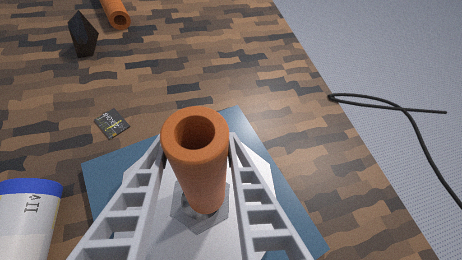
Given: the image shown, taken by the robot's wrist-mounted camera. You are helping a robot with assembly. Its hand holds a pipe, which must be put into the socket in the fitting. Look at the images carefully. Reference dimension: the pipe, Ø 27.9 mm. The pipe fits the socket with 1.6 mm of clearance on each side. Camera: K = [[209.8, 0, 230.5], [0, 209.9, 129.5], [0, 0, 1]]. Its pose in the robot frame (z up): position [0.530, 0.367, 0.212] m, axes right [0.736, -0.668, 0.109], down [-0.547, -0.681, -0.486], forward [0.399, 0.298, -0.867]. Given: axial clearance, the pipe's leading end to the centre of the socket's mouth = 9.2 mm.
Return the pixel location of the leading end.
(206, 194)
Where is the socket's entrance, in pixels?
(201, 198)
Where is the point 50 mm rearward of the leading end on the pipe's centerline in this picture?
(201, 168)
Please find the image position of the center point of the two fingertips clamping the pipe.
(198, 136)
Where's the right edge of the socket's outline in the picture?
(221, 199)
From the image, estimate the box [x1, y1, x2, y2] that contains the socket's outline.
[181, 179, 221, 219]
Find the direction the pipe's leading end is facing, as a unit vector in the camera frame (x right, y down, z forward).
[-0.05, 0.55, 0.84]
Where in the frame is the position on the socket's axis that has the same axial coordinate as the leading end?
(201, 196)
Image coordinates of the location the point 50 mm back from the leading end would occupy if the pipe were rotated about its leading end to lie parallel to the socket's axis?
(206, 174)
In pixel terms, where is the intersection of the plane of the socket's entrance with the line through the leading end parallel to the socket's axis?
(206, 197)
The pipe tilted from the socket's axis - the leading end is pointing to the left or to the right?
Right
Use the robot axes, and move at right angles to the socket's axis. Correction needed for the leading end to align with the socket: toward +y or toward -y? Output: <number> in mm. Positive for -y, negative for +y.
-2
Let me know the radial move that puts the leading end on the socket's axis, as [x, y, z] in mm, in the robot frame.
[-3.6, 1.6, 0.0]
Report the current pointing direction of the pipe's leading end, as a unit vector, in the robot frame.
[0.00, -0.09, -1.00]
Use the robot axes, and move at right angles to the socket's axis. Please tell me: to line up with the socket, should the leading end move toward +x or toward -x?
-x
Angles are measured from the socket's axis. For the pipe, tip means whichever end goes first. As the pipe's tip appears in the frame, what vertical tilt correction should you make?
Tip tilted up
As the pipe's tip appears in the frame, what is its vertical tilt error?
Tip tilted down
